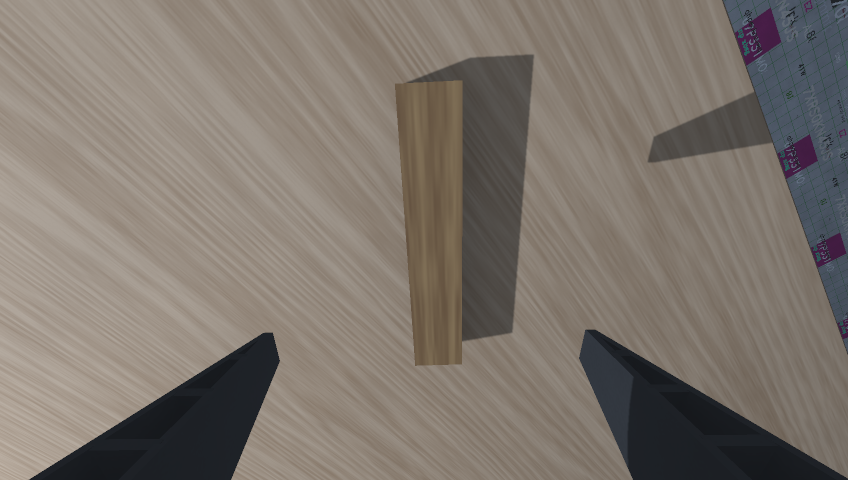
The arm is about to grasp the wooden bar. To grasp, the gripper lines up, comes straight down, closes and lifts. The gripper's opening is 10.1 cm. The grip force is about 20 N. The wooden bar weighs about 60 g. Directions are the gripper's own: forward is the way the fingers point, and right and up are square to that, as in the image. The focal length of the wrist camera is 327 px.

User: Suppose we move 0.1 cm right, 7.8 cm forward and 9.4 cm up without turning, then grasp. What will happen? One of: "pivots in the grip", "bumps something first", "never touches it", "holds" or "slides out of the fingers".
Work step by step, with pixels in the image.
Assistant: Open fingertips: [311, 52] and [542, 48]
Their height above the table: 1.6 cm
Way in: clear.
Between the pads: nothing. They close 0.6 cm to the side of it.
Answer: never touches it
